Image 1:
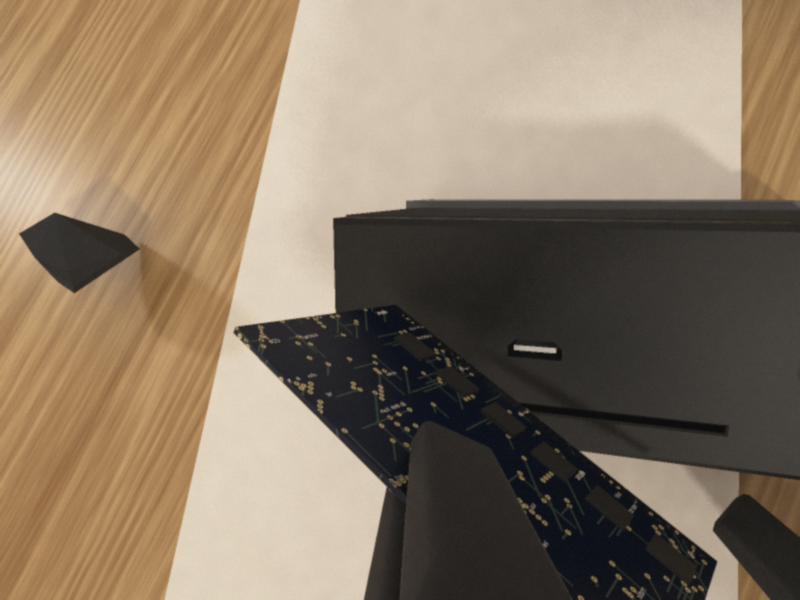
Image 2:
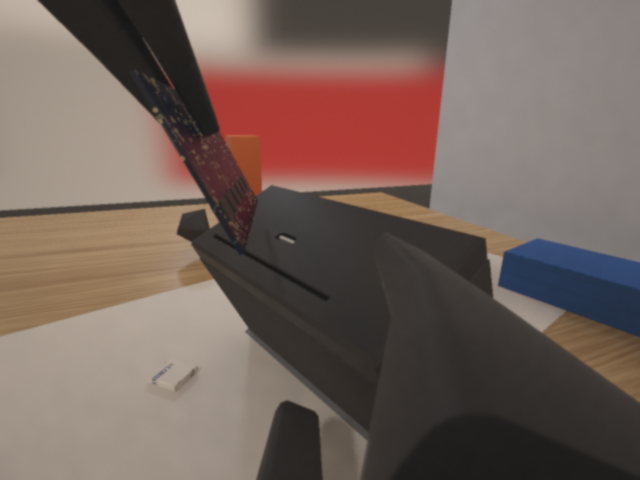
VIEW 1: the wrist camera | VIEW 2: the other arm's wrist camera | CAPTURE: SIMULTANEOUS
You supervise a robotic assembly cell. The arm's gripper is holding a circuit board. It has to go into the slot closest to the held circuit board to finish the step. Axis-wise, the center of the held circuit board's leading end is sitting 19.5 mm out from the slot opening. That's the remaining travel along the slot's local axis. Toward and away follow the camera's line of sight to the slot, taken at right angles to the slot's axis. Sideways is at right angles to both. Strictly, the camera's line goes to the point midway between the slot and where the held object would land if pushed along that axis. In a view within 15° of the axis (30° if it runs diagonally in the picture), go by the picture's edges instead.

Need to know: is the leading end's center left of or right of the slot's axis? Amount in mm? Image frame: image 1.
Right, 0.5 mm
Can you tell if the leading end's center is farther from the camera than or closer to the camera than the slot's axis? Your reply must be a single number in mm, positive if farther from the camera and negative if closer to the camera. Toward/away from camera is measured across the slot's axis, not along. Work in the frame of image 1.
-5.8
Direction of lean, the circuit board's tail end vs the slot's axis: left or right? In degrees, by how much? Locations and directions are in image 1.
Left, 16.6°
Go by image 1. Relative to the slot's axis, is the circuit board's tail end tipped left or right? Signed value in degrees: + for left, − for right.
16.6
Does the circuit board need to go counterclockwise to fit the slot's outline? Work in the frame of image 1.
Yes
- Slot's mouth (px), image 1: [532, 408]
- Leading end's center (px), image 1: [531, 416]
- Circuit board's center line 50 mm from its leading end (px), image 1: [419, 482]
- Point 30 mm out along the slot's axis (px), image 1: [516, 453]
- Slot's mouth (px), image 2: [259, 260]
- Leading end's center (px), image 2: [251, 220]
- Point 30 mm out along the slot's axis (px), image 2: [228, 206]
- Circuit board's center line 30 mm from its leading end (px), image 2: [215, 156]
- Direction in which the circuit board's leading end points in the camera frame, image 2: [0.44, 0.85, 0.30]
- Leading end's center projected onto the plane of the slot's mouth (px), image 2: [270, 254]
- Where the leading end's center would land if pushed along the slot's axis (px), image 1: [540, 391]
